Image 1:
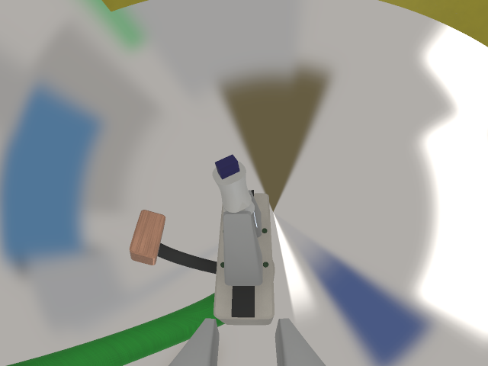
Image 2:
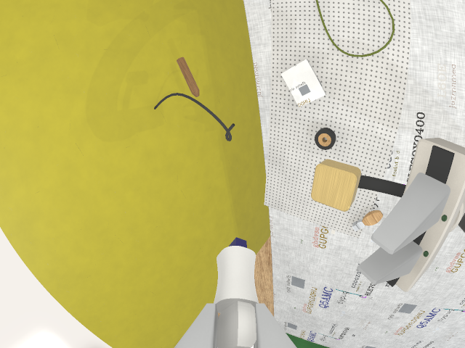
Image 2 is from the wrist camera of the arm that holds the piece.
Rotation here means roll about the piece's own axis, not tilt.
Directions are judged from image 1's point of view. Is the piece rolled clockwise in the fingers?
No
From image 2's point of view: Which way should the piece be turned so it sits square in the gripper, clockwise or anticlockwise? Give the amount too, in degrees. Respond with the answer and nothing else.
Anticlockwise, 28 degrees
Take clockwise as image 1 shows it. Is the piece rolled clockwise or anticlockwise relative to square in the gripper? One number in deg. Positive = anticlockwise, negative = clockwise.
28
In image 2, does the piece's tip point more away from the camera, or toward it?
Away
